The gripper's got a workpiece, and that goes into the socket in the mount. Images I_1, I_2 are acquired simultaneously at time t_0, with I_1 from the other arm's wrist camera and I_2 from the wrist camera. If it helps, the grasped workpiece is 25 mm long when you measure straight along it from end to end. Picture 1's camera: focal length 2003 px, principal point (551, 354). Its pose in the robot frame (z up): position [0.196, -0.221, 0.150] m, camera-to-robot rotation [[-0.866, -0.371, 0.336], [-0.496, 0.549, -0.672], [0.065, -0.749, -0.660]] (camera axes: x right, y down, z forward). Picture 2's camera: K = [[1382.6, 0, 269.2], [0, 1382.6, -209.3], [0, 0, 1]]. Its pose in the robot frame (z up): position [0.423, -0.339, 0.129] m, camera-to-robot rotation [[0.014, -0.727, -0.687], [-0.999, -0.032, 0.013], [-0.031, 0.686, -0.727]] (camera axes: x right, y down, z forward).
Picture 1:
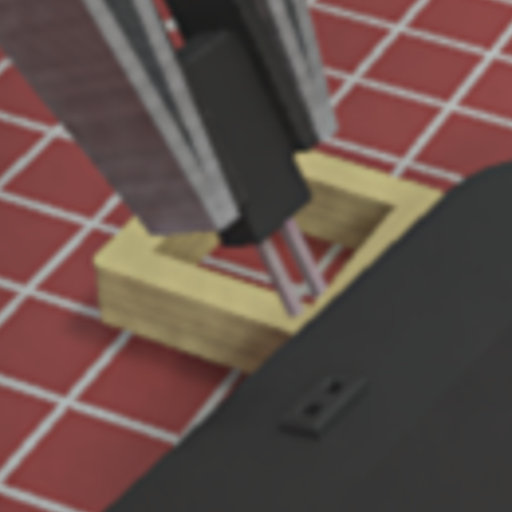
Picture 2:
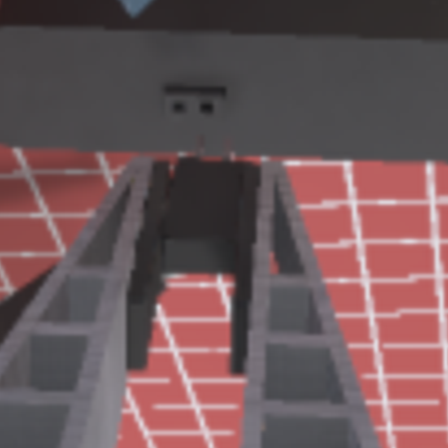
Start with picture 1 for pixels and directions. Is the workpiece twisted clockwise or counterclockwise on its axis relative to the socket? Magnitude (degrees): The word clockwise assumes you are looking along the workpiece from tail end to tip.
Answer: Hard to tell from this view: somewhere between 4° clockwise and 29° counterclockwise. I'd look again from closer, or from another side.
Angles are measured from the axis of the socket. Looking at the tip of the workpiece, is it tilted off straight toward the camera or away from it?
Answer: Toward
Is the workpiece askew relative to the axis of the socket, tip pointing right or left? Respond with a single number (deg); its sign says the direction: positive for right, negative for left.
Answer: 9
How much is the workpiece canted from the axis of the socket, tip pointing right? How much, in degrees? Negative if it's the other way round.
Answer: 9
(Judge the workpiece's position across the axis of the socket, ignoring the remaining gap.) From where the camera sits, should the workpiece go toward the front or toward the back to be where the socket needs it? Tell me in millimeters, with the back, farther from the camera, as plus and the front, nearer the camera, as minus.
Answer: -3.5 mm
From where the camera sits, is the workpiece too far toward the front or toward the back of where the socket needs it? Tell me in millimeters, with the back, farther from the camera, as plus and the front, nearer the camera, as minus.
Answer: +3.5 mm
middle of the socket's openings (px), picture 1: (321, 397)
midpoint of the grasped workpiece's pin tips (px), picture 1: (308, 303)
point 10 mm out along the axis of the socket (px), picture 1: (294, 302)
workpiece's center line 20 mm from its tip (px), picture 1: (210, 102)
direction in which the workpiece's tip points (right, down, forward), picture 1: [0.36, 0.83, 0.43]
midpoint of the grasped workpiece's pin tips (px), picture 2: (215, 139)
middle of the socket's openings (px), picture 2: (193, 107)
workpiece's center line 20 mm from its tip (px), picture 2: (202, 232)
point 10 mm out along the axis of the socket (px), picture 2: (186, 162)
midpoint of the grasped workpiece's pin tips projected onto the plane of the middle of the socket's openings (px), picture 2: (218, 98)
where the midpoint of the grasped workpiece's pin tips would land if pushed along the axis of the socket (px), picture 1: (328, 373)
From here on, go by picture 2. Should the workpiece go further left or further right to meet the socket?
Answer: left
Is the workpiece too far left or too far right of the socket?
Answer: right
